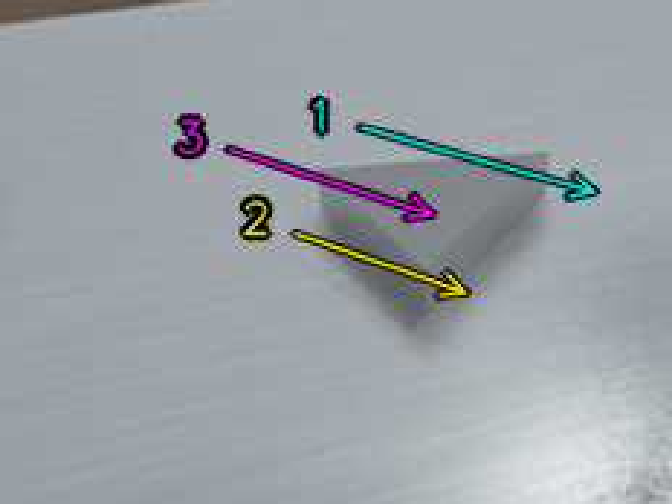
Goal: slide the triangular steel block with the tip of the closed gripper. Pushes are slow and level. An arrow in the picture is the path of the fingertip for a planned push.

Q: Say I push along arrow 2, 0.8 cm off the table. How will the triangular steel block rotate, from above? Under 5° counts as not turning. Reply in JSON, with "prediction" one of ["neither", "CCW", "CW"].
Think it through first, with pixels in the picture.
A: The push goes from (294, 233) to (464, 292).
In the picture, it goes mostly right.
The center of mass is at (431, 214). Projected to the push's height, it's at (431, 208).
The push's line passes below the center of mass.
Pushing right, below the center of mass, turns it counterclockwise.
Answer: {"prediction": "CCW"}
